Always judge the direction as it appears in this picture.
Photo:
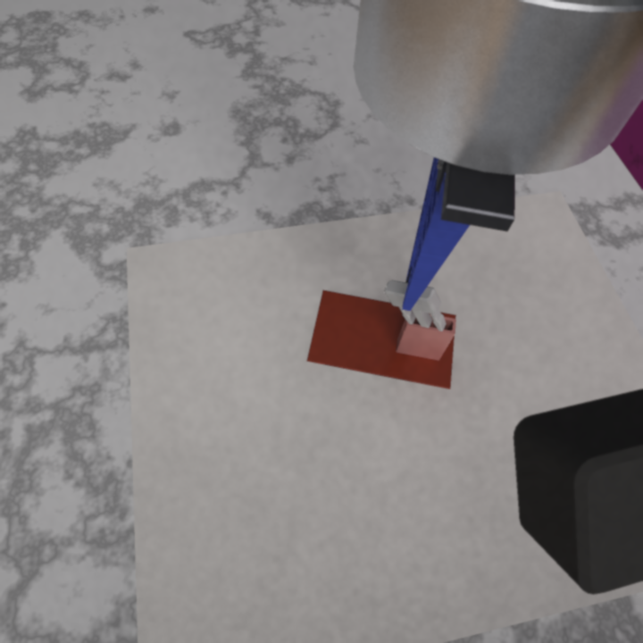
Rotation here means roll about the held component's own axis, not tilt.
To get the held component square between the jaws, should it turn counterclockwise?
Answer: yes
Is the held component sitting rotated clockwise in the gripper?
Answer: yes
